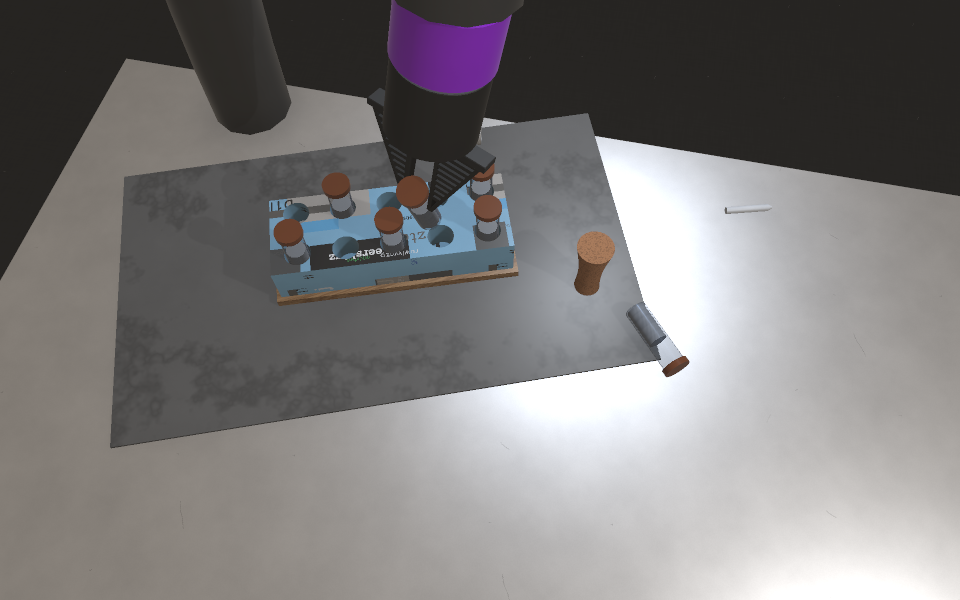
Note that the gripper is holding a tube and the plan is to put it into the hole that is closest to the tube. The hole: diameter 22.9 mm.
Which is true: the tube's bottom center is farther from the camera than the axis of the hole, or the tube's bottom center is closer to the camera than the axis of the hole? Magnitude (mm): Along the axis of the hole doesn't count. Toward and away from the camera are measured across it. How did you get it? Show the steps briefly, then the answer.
Bottom at [429, 219], hole at [440, 235]
Gap along the axis ≈ 42.8 mm
Pushed straight in, it lands at [433, 246]
Its miss has a component of 9.6 px closer to the camera
Scale that way ≈ 1.0 px/mm
Offset = 9.6 / 1.0 = 9.6 mm
Answer: 9.6 mm closer
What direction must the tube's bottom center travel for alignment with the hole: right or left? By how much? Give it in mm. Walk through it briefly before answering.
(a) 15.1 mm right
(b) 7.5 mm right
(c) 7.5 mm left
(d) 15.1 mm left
Bottom at [429, 219], hole at [440, 235]
Gap along the axis ≈ 42.8 mm
Pushed straight in, it lands at [433, 246]
Its miss has a component of 8.8 px left
Scale that way ≈ 1.17 px/mm
Offset = 8.8 / 1.17 = 7.5 mm
Answer: b
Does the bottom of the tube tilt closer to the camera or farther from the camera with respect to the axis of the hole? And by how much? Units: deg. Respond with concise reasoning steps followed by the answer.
Bottom at [429, 219]
50 mm back along its center line: [416, 197]
If it were straight, that would be at [425, 182]
The difference has a component of 12.9 px closer to the camera
At about 1.11 px/mm, that's 12.9 / 1.11 = 11.6 mm
Its top leans asin(11.6 / 50) = 13° that way, so its bottom points farther from the camera
Answer: 13 deg farther
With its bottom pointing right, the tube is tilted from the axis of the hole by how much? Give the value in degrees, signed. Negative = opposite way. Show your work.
Bottom at [429, 219]
50 mm back along its center line: [416, 197]
If it were straight, that would be at [425, 182]
The difference has a component of 10.8 px left
At about 1.35 px/mm, that's 10.8 / 1.35 = 8.0 mm
Its top leans asin(8.0 / 50) = 9° that way, so its bottom points right
Answer: 9
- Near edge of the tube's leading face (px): [431, 229]
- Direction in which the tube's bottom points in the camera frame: [0.14, 0.21, 0.97]
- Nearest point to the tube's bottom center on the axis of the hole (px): [437, 208]
